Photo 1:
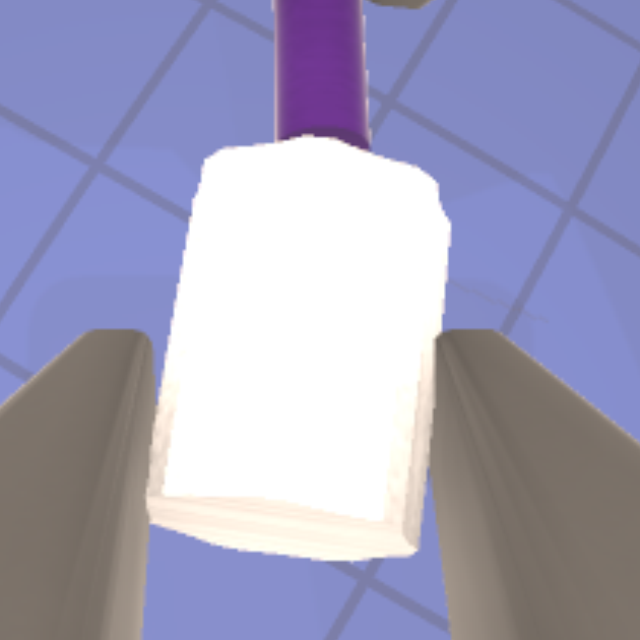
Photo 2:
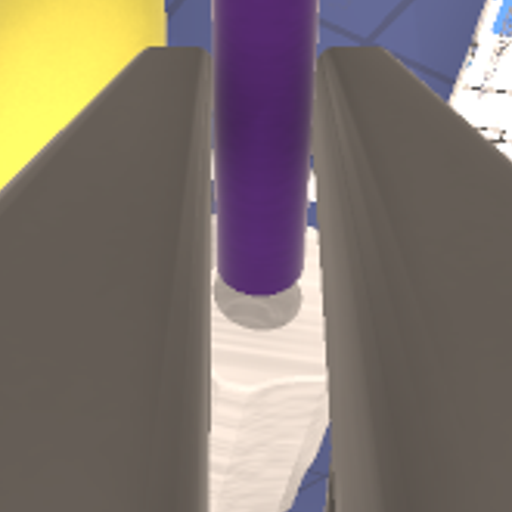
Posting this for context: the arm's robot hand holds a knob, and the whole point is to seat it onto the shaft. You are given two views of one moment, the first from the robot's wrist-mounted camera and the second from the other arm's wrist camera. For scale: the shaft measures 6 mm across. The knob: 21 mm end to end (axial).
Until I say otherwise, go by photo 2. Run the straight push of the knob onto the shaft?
No. Tilt the knob's back end 8° right, pivoting on its leading end. Then push it straight on.
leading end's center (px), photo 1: [322, 199]
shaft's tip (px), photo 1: [322, 150]
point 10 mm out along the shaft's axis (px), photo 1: [326, 297]
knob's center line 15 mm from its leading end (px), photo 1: [290, 433]
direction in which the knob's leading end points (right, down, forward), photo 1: [0.14, -0.94, 0.32]
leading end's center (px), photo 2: [257, 294]
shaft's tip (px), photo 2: [260, 261]
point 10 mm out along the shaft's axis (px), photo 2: [258, 349]
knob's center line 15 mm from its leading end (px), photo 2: [228, 408]
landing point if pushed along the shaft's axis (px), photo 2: [258, 261]
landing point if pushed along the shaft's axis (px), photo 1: [320, 150]
